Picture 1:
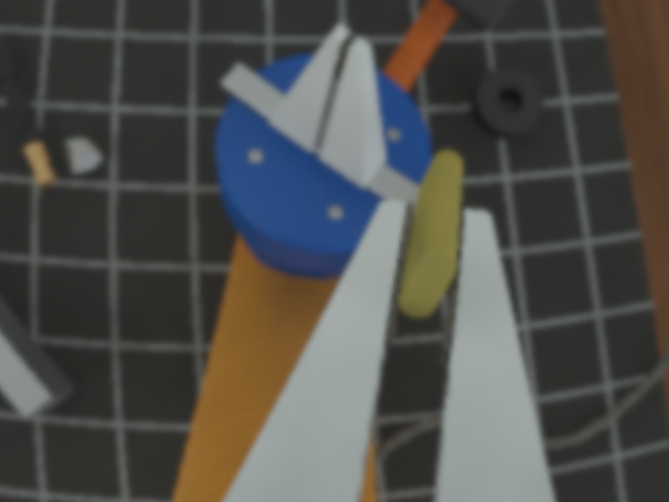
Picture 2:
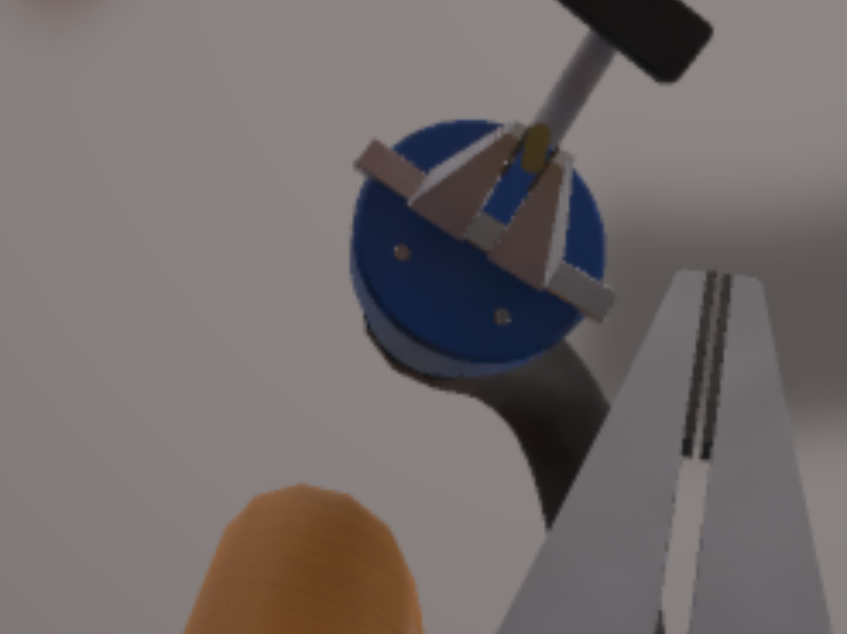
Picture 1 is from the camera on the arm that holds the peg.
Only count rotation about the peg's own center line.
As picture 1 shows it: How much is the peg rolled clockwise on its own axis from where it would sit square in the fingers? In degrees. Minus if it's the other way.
18
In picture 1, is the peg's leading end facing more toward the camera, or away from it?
Away
